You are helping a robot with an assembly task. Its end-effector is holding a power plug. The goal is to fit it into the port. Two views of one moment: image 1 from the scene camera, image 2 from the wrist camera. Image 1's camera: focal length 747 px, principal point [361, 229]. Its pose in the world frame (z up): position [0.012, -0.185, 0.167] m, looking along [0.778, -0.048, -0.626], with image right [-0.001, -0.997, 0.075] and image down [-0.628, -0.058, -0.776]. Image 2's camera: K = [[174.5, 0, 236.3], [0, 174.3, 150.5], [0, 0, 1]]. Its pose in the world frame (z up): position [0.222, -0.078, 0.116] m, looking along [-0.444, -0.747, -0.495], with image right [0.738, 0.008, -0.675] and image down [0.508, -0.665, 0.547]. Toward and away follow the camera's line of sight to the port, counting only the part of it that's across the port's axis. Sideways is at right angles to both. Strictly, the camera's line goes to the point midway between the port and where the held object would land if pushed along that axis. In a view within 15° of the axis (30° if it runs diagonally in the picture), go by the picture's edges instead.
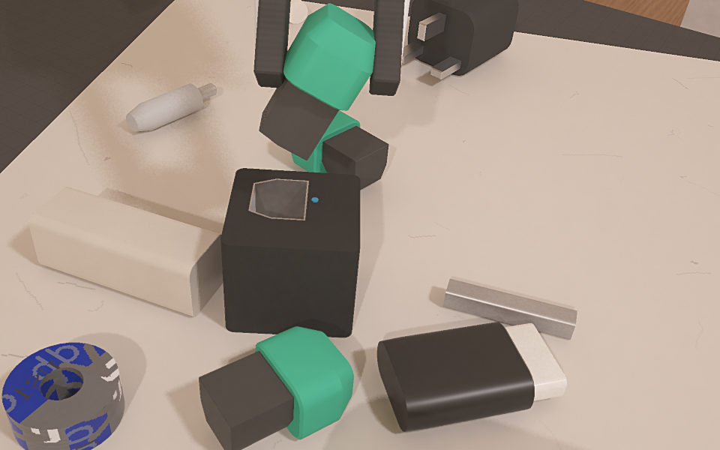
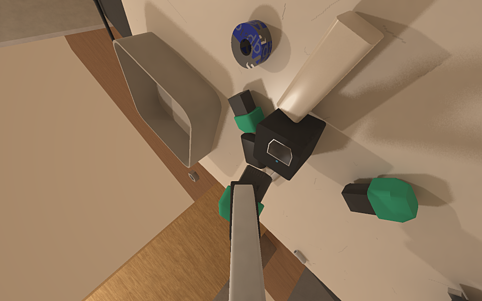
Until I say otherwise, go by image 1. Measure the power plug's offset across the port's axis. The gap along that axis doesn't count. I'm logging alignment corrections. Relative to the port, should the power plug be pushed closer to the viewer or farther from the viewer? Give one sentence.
It should be pushed farther from the viewer.
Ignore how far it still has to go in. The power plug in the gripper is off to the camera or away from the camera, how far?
To the camera, 0.9 mm.
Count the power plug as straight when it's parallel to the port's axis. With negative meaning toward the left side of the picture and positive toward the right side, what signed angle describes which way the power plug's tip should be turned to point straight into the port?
+28.0°
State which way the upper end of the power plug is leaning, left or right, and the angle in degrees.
Right, 28.0 degrees
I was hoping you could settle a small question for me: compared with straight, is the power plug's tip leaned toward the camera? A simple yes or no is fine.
Yes
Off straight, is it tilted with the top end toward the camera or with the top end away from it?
Top away
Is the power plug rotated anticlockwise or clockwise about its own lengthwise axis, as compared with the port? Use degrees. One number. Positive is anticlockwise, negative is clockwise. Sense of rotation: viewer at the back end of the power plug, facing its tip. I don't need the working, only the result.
-0.4
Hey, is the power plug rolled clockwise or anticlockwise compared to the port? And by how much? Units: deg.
Clockwise, 0.4°
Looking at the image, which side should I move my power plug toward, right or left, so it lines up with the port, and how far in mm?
Left, 1.2 mm
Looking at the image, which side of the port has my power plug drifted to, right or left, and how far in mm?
Right, 1.2 mm
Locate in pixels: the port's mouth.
[279, 198]
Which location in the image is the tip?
[284, 134]
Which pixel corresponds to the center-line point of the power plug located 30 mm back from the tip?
[339, 42]
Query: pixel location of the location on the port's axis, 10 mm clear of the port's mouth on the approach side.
[279, 170]
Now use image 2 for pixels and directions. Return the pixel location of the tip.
[259, 171]
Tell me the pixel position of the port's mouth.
[279, 151]
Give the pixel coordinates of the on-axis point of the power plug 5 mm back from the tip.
[255, 177]
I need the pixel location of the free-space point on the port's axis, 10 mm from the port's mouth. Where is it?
[271, 159]
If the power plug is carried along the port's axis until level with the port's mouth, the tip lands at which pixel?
[278, 152]
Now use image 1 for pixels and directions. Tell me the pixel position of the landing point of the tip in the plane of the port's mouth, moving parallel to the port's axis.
[283, 200]
